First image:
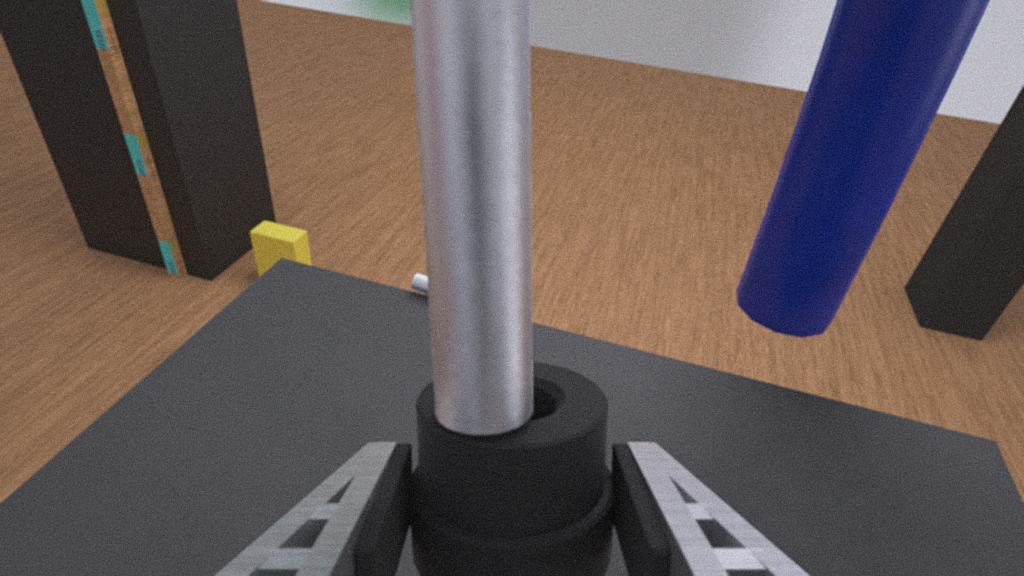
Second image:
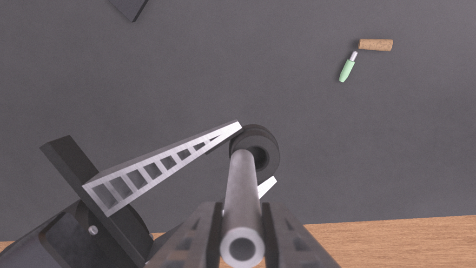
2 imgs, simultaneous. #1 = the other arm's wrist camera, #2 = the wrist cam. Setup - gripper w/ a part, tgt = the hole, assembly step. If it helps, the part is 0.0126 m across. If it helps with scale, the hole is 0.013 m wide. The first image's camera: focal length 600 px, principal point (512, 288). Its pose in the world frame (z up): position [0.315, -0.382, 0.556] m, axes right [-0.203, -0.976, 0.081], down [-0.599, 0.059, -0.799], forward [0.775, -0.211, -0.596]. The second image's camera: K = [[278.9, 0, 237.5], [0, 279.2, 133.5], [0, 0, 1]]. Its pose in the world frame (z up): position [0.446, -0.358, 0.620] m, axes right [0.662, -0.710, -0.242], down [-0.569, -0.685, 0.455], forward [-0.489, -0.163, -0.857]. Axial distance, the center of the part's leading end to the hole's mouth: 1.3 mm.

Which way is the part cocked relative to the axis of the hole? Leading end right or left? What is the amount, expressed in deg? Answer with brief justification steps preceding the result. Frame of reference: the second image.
Leading end at (242, 160)
50 mm back along its center line: (242, 202)
If it were straight, that would be at (246, 202)
The difference has a component of 4.5 px left
At about 2.76 px/mm, that's 4.5 / 2.76 = 1.6 mm
Its tail end leans asin(1.6 / 50) = 2° that way, so its leading end points right
Answer: right, 2 deg
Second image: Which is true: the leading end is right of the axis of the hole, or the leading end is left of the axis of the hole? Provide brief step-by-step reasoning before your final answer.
Leading end at (242, 160), hole at (255, 158)
Gap along the axis ≈ 1.3 mm
Pushed straight in, it lands at (242, 159)
Its miss has a component of 13.5 px left
Scale that way ≈ 1.84 px/mm
Offset = 13.5 / 1.84 = 7.3 mm
Answer: left
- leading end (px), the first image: (484, 408)
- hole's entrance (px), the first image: (511, 396)
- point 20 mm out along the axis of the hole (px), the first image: (511, 257)
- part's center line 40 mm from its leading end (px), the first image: (473, 82)
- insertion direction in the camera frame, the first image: [0.00, 0.96, 0.27]
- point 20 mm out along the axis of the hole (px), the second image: (259, 171)
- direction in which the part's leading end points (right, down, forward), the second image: [0.01, -0.21, 0.98]
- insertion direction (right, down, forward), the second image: [-0.02, -0.21, 0.98]
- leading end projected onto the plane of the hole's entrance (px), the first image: (484, 418)
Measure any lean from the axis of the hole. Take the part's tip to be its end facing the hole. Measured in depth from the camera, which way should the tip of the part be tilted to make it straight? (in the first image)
Toward the camera
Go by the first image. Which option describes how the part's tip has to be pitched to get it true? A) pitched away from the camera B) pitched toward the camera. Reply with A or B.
B
